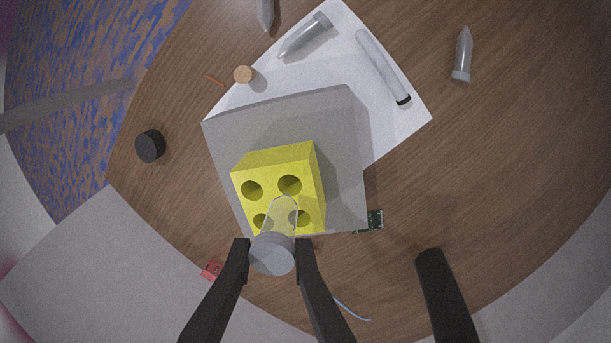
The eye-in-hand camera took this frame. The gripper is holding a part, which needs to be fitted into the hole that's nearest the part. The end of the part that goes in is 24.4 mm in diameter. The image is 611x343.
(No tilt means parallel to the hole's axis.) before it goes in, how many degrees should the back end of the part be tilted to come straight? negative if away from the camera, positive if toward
-3°
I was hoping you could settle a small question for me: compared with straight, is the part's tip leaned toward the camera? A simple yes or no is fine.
No
